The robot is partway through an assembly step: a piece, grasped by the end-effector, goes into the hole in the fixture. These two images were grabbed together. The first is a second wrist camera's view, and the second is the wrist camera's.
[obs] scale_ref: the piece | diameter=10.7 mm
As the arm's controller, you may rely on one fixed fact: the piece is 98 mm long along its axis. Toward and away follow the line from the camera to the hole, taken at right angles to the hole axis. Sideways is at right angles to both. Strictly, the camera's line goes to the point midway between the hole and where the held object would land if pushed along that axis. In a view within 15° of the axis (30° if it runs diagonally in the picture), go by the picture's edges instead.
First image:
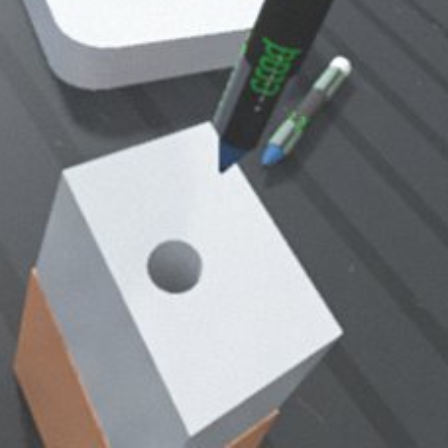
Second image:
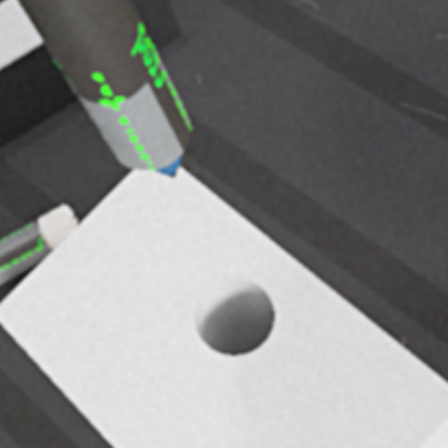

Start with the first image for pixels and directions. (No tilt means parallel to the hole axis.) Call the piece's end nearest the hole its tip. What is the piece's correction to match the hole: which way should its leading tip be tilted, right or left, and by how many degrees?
Left, 2 degrees
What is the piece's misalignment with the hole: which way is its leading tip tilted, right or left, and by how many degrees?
Right, 2 degrees
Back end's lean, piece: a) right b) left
b
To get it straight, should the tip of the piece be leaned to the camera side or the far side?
Lean it 3° to the far side.
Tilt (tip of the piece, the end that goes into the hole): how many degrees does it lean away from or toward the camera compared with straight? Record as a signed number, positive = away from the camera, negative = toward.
-3°
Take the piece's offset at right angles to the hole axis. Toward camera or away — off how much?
4.0 mm toward the camera.
